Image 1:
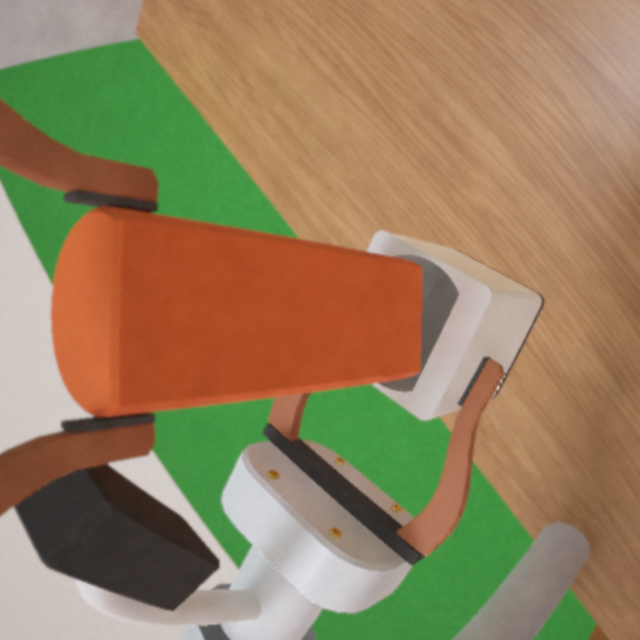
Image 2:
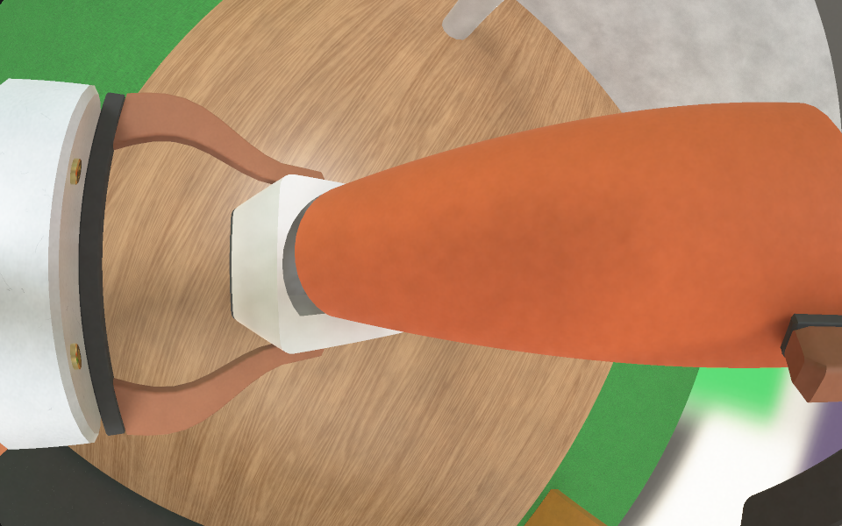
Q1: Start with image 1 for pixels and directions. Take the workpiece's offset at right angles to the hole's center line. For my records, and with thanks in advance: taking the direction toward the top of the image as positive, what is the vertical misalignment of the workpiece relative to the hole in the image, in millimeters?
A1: +1 mm
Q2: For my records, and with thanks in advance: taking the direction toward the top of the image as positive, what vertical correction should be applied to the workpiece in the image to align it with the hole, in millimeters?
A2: -1 mm
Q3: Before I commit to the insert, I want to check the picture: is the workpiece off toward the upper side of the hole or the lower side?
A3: It's off toward the upper side in the picture.
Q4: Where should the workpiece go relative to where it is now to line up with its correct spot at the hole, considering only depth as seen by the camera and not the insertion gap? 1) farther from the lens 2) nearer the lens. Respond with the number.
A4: 2
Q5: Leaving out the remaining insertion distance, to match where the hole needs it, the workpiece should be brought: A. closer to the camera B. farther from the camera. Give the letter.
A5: A
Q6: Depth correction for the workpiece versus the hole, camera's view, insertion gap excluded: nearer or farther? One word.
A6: nearer
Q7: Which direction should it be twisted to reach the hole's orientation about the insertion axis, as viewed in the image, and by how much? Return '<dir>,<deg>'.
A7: clockwise,27
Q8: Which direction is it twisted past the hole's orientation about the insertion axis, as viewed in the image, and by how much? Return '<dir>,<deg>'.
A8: counterclockwise,27
